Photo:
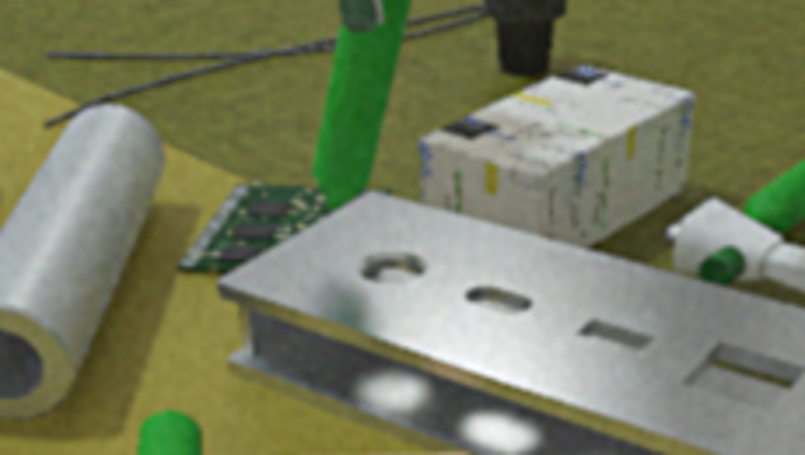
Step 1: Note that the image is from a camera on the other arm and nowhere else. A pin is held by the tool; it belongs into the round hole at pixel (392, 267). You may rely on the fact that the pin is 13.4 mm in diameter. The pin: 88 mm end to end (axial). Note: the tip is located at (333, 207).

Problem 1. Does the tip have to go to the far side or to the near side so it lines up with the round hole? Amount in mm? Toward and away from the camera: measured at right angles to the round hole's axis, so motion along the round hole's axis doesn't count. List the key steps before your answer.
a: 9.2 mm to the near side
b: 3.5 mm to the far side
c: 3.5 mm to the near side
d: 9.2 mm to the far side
Tip at (333, 207), round hole at (392, 267)
Gap along the axis ≈ 11.1 mm
Pushed straight in, it lands at (337, 251)
Its miss has a component of 18.4 px to the far side
Scale that way ≈ 1.99 px/mm
Offset = 18.4 / 1.99 = 9.2 mm
Answer: a

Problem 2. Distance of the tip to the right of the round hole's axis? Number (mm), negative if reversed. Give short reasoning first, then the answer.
Tip at (333, 207), round hole at (392, 267)
Gap along the axis ≈ 11.1 mm
Pushed straight in, it lands at (337, 251)
Its miss has a component of 54.4 px left
Scale that way ≈ 4.38 px/mm
Offset = 54.4 / 4.38 = 12.4 mm
Answer: -12.4

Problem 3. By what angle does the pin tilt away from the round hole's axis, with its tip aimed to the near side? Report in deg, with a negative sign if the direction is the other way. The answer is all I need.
-3

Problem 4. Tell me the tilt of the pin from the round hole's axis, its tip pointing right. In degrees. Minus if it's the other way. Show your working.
Tip at (333, 207)
30 mm back along its center line: (360, 82)
If it were straight, that would be at (324, 77)
The difference has a component of 35.7 px right
At about 4.7 px/mm, that's 35.7 / 4.7 = 7.6 mm
Its tail end leans asin(7.6 / 30) = 15° that way, so its tip points left
Answer: -15
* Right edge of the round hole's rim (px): (422, 265)
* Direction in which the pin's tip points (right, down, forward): [-0.23, 0.78, 0.58]
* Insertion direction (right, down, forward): [0.03, 0.82, 0.57]
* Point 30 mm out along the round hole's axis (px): (386, 140)
